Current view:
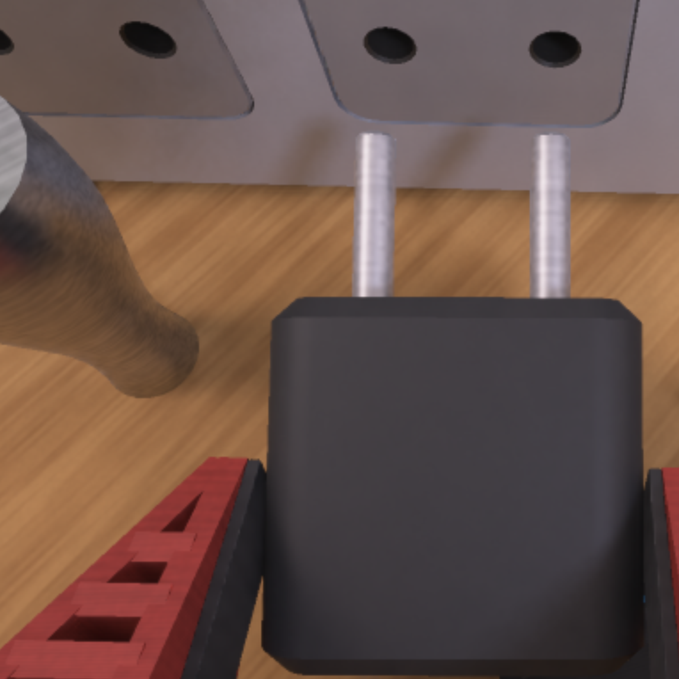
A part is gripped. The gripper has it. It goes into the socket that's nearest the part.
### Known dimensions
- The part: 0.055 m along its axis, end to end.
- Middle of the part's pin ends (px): (463, 136)
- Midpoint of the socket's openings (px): (472, 48)
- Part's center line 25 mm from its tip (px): (460, 365)
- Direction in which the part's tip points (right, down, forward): [0.00, -1.00, 0.08]
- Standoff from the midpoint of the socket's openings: 12 mm
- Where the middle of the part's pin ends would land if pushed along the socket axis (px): (469, 46)

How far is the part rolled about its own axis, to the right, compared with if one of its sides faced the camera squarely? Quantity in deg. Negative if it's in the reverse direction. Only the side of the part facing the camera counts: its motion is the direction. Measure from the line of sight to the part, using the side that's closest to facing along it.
-5.6

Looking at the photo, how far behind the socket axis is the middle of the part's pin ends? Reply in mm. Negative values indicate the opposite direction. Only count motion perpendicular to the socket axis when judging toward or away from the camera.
0

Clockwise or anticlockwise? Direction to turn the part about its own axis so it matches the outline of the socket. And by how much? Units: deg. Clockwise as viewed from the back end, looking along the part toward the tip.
0.0°

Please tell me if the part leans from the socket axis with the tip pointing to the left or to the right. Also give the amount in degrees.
3.2° left

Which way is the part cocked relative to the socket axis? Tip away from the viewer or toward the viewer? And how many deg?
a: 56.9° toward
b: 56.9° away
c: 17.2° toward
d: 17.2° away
c

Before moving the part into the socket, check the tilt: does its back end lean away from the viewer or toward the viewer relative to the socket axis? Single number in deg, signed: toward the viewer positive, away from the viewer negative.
-17.2
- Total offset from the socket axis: 0 mm
